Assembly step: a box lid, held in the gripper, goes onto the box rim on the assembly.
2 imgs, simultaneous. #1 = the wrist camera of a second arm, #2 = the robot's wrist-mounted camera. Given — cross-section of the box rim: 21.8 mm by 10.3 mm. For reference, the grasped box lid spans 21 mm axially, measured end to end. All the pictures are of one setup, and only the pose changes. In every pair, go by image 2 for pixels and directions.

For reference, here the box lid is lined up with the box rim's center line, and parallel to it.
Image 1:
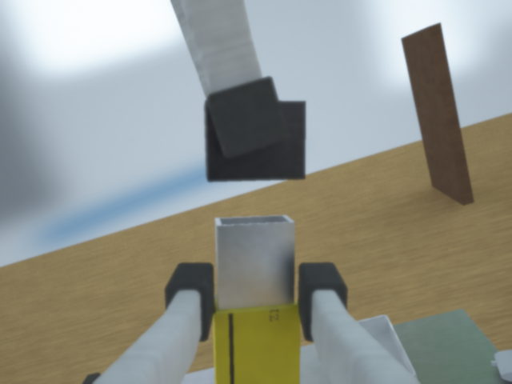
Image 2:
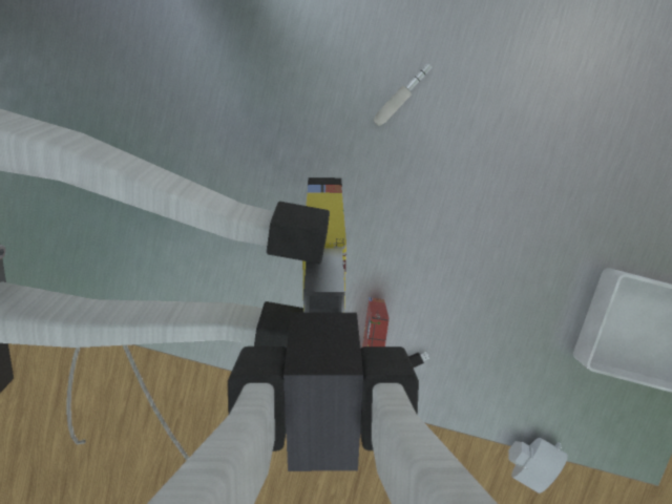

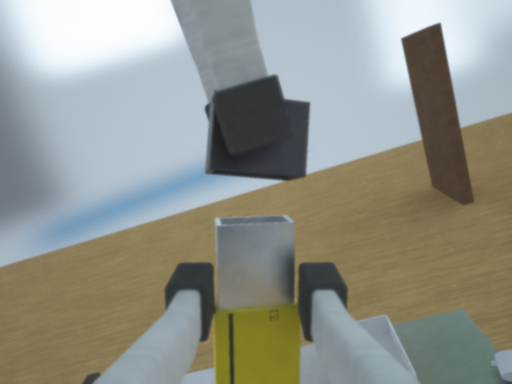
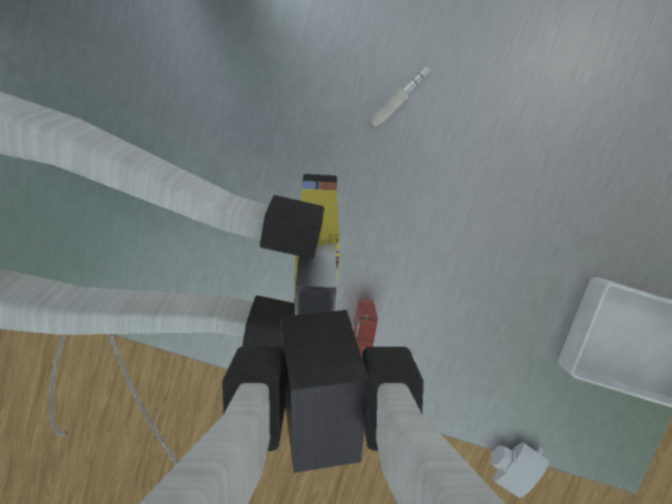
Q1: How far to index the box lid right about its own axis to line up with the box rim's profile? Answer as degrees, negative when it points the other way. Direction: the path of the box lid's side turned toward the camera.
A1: +2

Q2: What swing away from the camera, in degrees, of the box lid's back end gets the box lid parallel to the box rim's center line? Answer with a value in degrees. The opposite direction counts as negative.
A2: -6
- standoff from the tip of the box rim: 13 mm

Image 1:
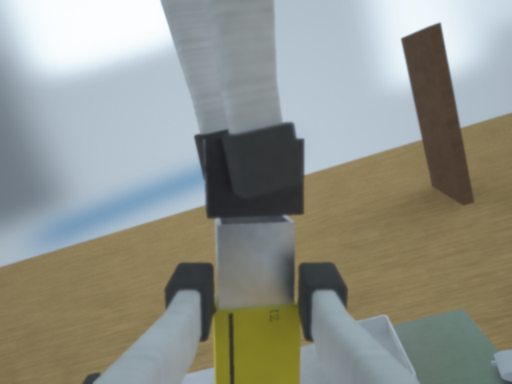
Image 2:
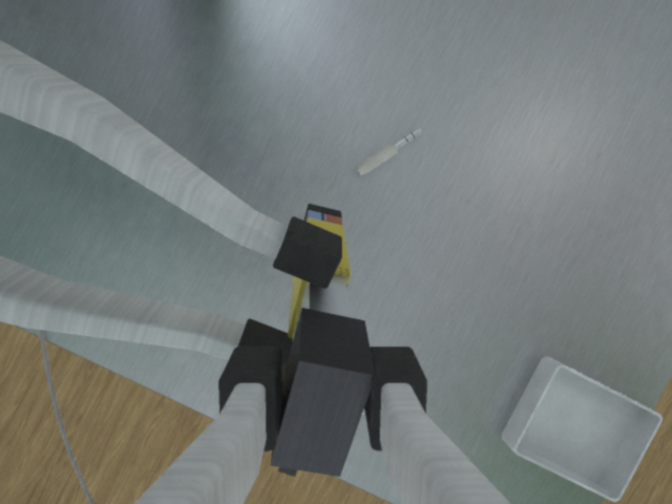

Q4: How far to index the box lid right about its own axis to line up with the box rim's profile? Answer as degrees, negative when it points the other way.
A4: 0

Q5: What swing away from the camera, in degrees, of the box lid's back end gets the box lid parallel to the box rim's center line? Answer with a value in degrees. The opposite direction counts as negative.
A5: 0
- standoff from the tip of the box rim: 2 mm

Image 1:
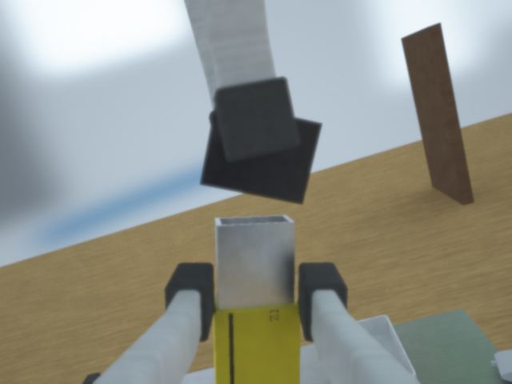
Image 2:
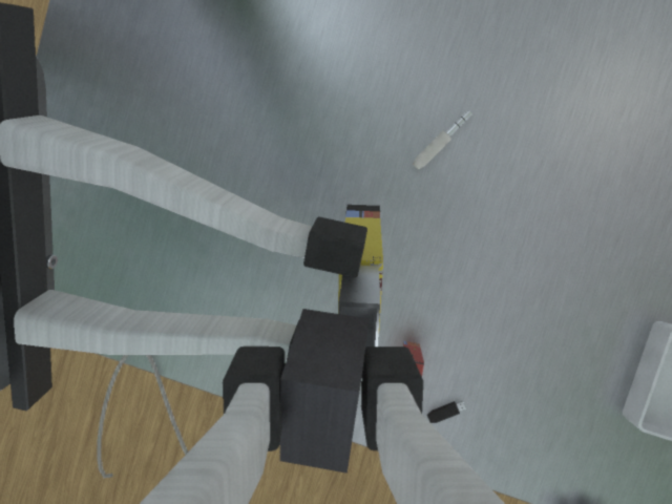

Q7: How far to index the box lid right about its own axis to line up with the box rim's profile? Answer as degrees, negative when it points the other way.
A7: -4

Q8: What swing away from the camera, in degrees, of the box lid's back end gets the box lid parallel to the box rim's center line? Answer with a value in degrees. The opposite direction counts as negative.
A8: -12
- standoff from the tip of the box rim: 10 mm
